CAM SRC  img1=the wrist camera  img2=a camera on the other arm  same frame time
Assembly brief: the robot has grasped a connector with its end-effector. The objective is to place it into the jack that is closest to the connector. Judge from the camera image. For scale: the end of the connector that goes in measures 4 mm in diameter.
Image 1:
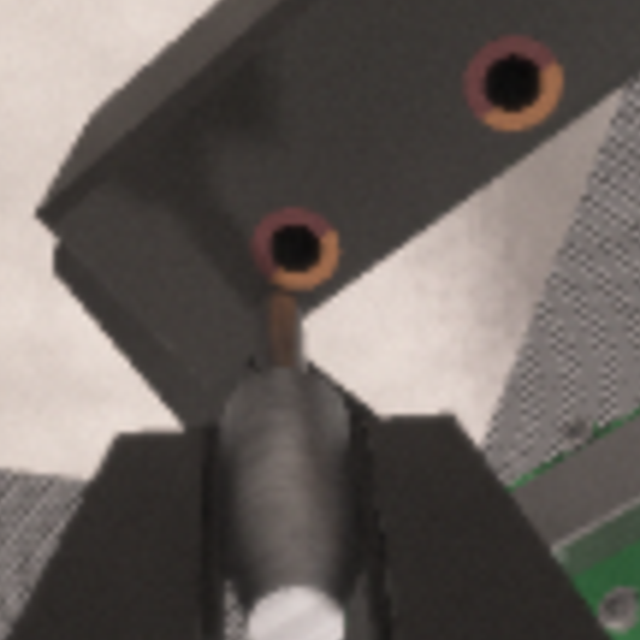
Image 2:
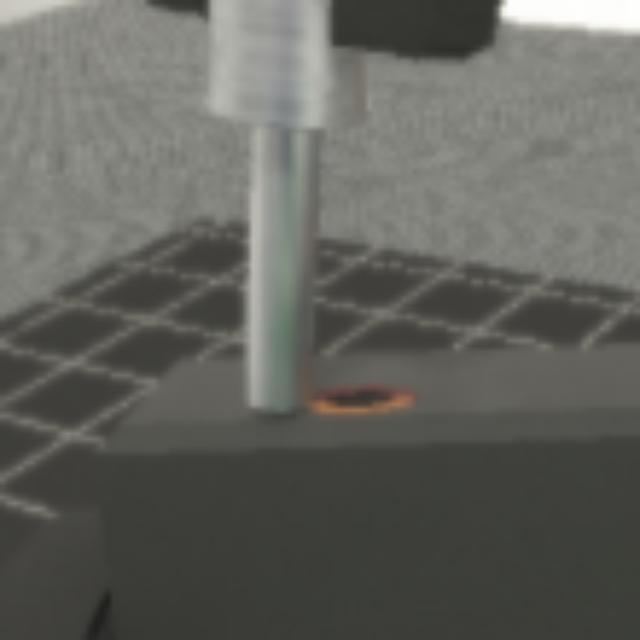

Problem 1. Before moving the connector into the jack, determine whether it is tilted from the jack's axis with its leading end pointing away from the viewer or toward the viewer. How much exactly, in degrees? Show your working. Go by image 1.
Leading end at [278, 311]
30 mm back along its center line: [290, 512]
If it were straight, that would be at [224, 522]
The difference has a component of 22.9 px toward the viewer
At about 11.63 px/mm, that's 22.9 / 11.63 = 2.0 mm
Its back end leans asin(2.0 / 30) = 4° that way, so its leading end points away from the viewer
Answer: away, 4°

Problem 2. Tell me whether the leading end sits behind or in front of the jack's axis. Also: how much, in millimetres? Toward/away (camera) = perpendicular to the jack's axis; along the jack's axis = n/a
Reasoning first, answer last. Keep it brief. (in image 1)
Image 1: leading end at [278, 311], jack at [295, 248]
Image 2: leading end at [276, 410], jack at [360, 399]
Let g be the gap along the axis, d the offset away from image 1's camera, and s the offset to the right in image 1
s ≈ -0.1 mm
In image 1 it looks 5.4 mm out along the axis: 0.46 g + 0.89 d = 5.4
In image 2 it looks -0.4 mm out along the axis: 0.97 g - 0.12 d - 0.21 s = -0.4
Solving: g = 0.3 mm, d = 5.9 mm
Answer: behind, 5.9 mm

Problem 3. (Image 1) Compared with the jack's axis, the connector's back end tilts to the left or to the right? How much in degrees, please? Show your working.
Leading end at [278, 311]
30 mm back along its center line: [290, 512]
If it were straight, that would be at [224, 522]
The difference has a component of 61.1 px to the right
At about 14.6 px/mm, that's 61.1 / 14.6 = 4.2 mm
Its back end leans asin(4.2 / 30) = 8° that way, so its leading end points to the left
Answer: right, 8°
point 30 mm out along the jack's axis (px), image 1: [243, 452]
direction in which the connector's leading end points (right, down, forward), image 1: [-0.03, -0.58, 0.82]
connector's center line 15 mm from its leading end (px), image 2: [287, 166]
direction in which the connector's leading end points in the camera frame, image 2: [-0.10, 0.92, 0.39]
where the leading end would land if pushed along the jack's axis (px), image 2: [277, 415]
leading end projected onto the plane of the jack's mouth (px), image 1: [278, 309]

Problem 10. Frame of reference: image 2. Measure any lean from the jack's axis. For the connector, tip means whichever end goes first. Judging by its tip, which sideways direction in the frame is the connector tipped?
Left

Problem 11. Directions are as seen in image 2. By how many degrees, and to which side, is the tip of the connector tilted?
7° to the left
